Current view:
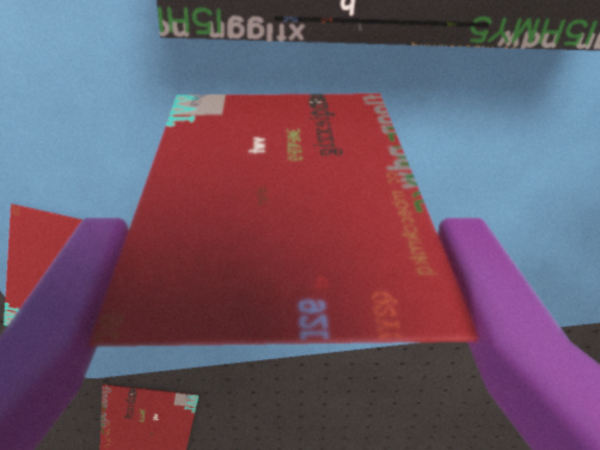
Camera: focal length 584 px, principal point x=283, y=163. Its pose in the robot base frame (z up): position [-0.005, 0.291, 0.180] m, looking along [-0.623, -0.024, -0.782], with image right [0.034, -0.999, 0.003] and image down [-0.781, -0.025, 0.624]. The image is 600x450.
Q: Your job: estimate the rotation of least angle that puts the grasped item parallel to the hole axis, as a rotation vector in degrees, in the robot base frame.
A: [0, -9, 0]
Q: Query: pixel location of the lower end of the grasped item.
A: x=278, y=95
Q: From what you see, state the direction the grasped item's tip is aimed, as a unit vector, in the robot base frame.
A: [-0.15, 0.01, -0.99]
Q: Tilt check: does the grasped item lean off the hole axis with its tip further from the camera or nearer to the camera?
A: Further
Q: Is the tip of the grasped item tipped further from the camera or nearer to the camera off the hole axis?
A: Further
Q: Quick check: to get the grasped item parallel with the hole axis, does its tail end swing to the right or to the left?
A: Left
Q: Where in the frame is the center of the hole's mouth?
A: x=381, y=21
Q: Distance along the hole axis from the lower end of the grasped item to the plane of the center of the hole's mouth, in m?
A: 0.0049 m
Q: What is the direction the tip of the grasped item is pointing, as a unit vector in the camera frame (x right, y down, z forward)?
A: [-0.02, -0.50, 0.87]
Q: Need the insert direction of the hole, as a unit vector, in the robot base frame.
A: [0.00, 0.00, -1.00]
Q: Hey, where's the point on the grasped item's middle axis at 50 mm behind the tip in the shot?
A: x=281, y=199
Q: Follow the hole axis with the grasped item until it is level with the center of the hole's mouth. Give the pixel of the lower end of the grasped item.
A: x=278, y=86
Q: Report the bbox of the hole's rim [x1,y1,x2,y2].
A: [278, 16, 485, 27]
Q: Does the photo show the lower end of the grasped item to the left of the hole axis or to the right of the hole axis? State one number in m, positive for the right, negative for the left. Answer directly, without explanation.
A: -0.0289
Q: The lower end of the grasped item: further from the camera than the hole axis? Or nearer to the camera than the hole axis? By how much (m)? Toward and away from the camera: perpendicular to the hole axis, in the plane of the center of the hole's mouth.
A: Further, 0.0141 m
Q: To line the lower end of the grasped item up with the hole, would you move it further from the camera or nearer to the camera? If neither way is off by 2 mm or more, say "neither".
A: Nearer
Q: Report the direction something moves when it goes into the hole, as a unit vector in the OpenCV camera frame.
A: [0.00, -0.62, 0.78]
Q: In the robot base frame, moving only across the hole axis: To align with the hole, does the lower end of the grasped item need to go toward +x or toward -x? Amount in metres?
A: +x, 0.0195 m
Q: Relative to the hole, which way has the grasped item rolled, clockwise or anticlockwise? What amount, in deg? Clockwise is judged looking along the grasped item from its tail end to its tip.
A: Anticlockwise, 2°
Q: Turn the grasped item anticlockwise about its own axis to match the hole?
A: No
